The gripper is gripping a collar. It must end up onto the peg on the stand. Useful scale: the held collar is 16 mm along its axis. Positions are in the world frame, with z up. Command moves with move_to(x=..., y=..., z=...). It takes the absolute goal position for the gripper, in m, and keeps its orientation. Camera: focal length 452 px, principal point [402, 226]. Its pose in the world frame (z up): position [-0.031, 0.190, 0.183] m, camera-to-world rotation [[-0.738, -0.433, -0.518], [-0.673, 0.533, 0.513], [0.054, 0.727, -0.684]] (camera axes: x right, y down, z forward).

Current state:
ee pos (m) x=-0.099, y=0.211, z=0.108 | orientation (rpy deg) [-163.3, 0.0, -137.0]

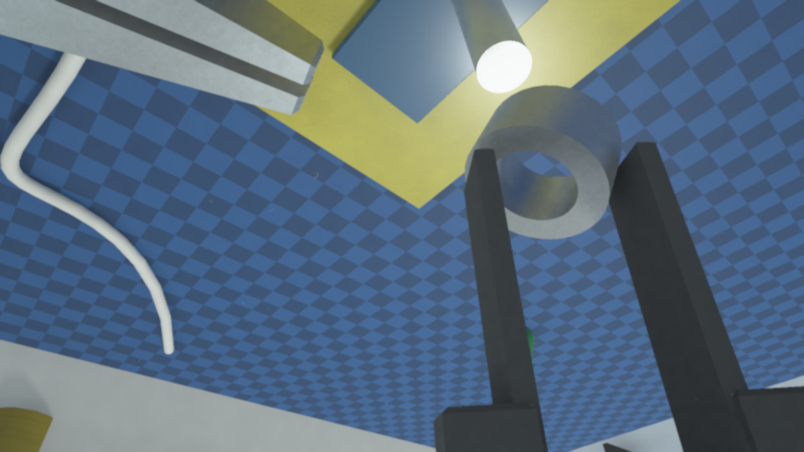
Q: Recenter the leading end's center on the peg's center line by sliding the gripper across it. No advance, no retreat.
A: move_to(x=-0.096, y=0.213, z=0.108)
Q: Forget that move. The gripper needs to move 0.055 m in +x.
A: move_to(x=-0.044, y=0.211, z=0.108)
